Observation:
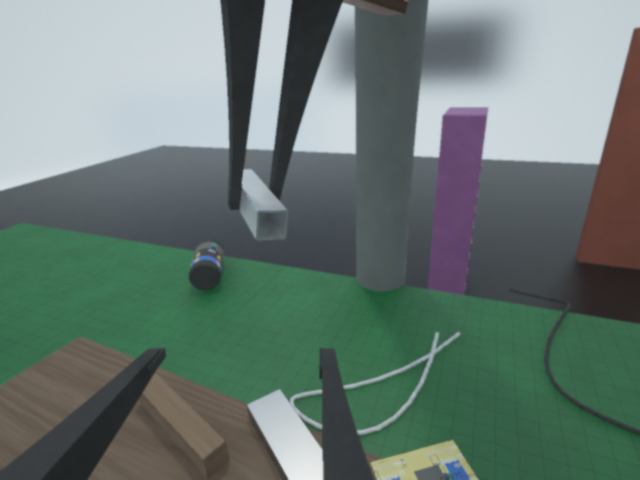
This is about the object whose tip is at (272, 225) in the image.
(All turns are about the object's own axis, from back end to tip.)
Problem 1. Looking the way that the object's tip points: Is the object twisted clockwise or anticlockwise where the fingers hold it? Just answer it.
Clockwise
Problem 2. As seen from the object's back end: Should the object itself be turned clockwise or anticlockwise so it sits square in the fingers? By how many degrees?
Anticlockwise, 4.0°
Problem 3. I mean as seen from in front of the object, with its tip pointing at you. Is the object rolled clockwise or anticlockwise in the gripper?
Anticlockwise
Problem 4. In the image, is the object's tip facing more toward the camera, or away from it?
Toward
